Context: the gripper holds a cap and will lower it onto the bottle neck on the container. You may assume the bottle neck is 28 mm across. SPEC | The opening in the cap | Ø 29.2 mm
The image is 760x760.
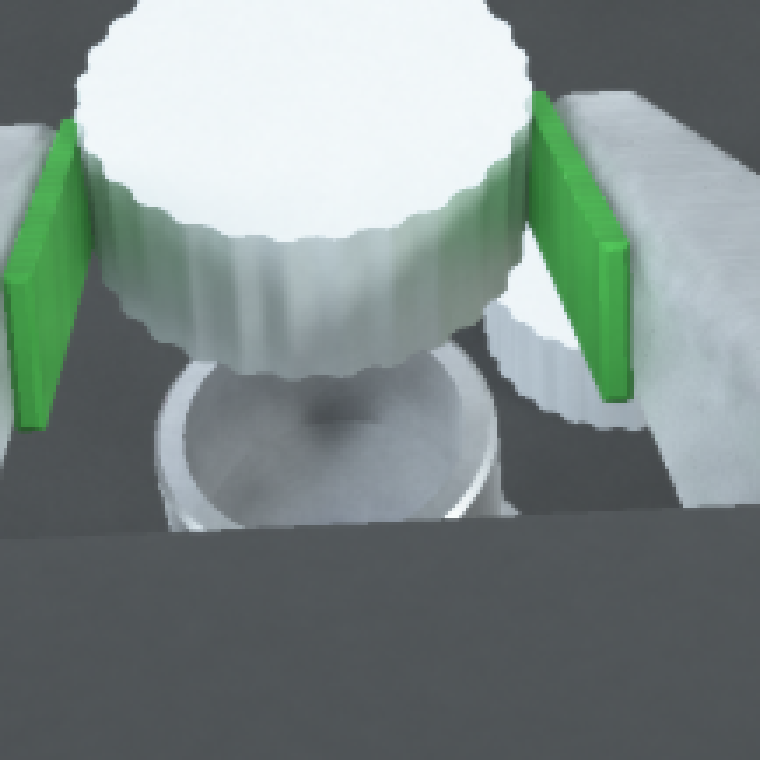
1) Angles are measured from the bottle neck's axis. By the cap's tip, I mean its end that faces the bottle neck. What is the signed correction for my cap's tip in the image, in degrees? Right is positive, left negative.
4°

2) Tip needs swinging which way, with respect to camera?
Away from the camera.

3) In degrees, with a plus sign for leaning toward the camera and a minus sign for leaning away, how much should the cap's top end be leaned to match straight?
+3°

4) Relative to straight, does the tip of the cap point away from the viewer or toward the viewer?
toward

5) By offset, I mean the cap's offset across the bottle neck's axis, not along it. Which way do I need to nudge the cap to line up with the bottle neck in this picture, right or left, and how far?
Left, 1 mm

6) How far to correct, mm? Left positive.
1 mm

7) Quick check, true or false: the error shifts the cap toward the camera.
False
